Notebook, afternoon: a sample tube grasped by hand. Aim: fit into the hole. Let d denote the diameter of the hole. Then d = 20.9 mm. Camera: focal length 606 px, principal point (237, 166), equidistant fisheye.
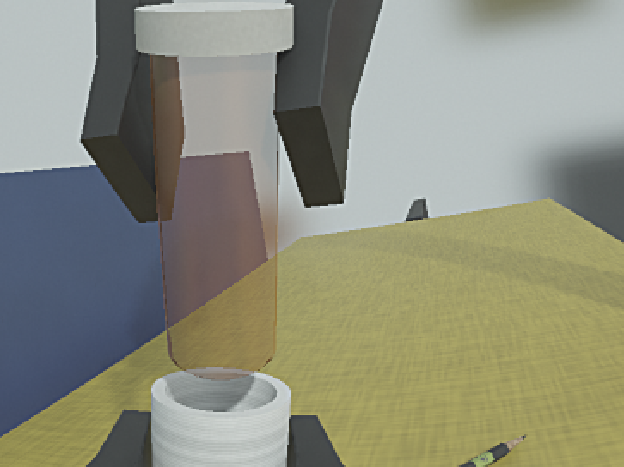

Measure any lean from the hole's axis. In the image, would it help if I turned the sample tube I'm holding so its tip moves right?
No

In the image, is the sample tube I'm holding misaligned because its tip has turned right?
Yes

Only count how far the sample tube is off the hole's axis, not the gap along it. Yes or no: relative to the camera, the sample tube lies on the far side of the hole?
No

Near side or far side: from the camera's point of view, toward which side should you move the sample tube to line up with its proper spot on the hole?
Far side

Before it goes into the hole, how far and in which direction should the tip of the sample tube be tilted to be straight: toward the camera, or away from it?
18° toward the camera

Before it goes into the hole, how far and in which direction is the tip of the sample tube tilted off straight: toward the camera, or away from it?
18° away from the camera
